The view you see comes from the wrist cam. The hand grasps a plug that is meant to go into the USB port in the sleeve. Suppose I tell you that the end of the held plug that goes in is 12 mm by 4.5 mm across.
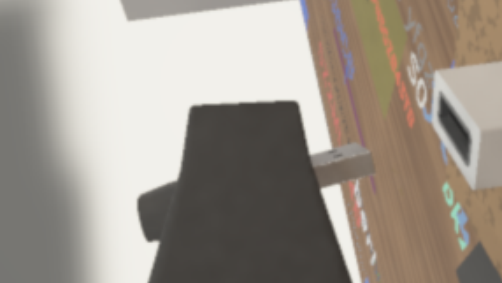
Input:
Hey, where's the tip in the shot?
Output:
x=366, y=157

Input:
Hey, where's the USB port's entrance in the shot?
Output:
x=453, y=127

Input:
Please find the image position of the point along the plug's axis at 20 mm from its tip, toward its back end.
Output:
x=267, y=184

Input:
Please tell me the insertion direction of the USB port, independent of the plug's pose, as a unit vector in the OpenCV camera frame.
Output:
[0.99, -0.13, 0.02]

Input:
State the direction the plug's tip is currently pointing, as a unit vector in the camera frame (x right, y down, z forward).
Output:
[0.97, -0.26, 0.04]

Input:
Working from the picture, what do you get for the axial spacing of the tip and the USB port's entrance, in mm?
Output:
11.5

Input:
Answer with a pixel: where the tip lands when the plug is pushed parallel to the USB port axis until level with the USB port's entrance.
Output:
x=424, y=149

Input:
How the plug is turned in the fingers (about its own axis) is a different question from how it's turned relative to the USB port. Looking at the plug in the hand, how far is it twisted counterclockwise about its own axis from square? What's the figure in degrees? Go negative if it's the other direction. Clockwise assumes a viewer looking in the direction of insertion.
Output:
28

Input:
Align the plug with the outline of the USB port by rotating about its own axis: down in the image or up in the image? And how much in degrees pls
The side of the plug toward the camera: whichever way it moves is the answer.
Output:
27 degrees down

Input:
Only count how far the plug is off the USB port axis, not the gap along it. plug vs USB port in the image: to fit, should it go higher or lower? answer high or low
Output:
high

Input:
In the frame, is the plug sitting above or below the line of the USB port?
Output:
Below

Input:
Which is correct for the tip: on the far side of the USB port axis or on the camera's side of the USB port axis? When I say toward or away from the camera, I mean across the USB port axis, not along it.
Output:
Far side

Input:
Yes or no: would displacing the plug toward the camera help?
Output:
Yes

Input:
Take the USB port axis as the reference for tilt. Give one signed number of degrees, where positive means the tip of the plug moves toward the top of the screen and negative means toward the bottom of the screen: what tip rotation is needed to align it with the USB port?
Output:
-7

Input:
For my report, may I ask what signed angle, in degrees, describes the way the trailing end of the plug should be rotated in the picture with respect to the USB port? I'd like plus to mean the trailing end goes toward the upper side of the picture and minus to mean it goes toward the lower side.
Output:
+7°

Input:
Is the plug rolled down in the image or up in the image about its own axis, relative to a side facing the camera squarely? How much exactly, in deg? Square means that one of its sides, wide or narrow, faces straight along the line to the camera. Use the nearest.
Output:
13 degrees down

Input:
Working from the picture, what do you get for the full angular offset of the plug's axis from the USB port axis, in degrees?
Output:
7
